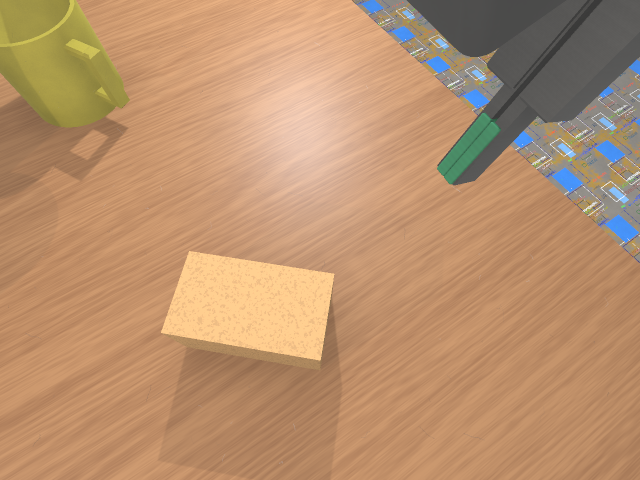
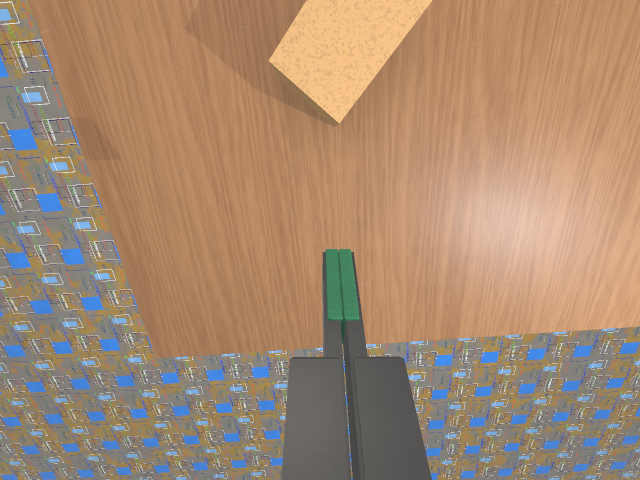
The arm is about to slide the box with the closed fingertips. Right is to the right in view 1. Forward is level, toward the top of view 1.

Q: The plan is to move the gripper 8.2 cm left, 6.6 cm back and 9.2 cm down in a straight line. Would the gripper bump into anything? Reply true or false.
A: true
